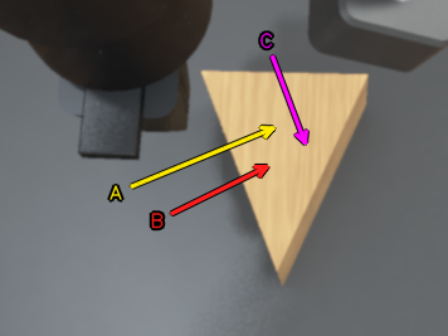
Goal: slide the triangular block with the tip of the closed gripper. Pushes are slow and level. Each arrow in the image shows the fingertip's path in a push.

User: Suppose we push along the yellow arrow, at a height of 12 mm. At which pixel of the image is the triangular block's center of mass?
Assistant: (284, 150)

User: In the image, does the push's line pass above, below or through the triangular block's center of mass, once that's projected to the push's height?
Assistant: Above it

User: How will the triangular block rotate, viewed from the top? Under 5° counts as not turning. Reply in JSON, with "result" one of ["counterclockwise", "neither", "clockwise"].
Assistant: {"result": "clockwise"}
